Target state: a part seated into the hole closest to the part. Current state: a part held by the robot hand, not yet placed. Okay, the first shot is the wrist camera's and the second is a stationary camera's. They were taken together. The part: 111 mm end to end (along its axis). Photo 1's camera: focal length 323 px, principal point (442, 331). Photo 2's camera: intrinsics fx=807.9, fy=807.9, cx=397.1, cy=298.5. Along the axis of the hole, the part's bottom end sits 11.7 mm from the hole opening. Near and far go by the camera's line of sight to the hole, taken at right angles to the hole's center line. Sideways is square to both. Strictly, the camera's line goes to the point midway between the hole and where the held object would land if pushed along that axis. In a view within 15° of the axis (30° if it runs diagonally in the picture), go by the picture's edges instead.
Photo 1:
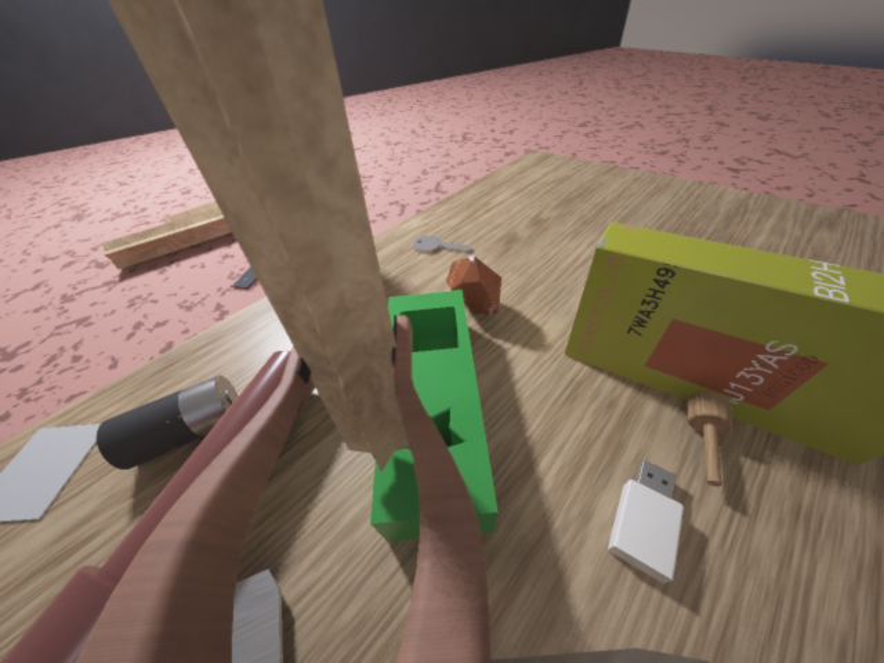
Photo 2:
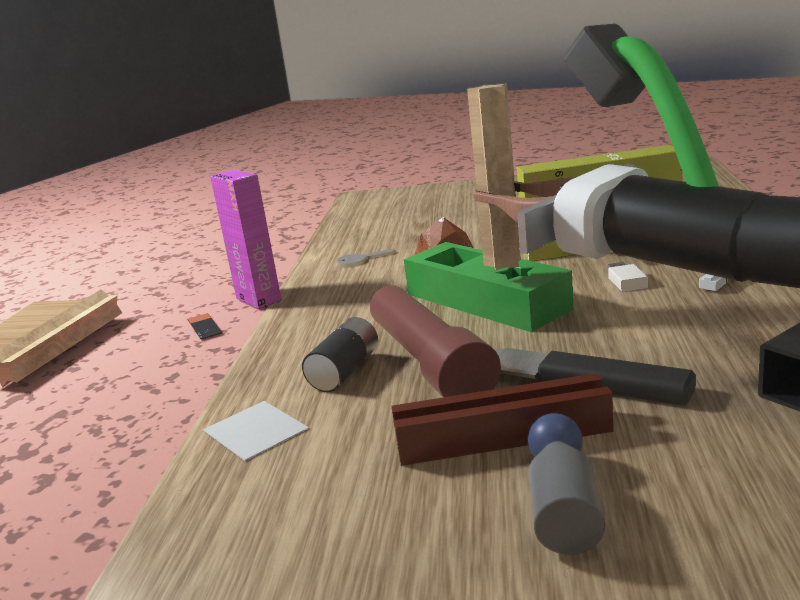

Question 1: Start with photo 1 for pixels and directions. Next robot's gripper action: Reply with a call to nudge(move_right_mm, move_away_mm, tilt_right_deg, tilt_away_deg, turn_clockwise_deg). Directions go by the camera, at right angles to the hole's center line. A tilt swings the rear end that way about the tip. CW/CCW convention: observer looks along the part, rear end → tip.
nudge(17.4, -0.4, -3, -2, 0)
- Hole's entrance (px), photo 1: (432, 434)
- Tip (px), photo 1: (384, 437)
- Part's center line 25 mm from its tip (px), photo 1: (370, 397)
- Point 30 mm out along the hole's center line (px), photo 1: (423, 393)
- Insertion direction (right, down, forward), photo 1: [0.08, 0.69, 0.72]
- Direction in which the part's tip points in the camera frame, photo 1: [0.05, 0.72, 0.69]
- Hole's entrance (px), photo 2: (516, 271)
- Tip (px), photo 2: (503, 264)
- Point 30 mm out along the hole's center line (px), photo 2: (513, 228)
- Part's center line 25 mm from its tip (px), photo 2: (500, 226)
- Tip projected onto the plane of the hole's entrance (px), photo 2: (505, 281)
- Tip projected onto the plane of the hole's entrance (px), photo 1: (390, 450)
